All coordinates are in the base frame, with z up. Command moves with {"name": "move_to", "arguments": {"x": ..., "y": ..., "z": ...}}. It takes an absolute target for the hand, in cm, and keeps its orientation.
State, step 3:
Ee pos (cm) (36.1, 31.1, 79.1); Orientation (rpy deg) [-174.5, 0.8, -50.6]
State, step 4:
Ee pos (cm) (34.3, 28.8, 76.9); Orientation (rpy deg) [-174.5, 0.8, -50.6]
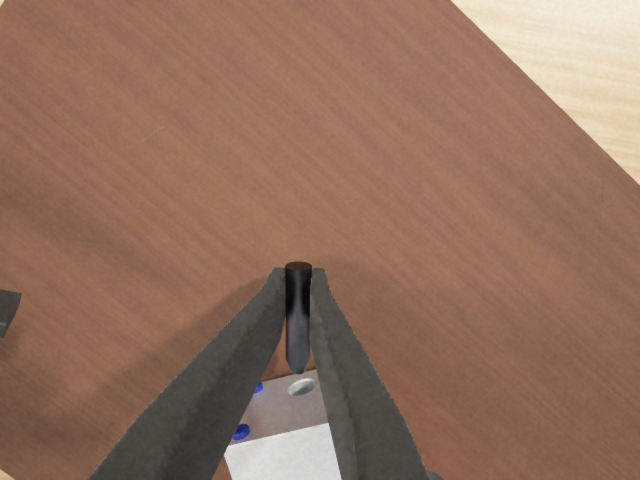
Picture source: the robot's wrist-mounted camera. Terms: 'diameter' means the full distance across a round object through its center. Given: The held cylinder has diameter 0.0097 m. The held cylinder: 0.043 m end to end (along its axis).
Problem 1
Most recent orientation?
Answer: [-174.5, 0.8, -50.6]
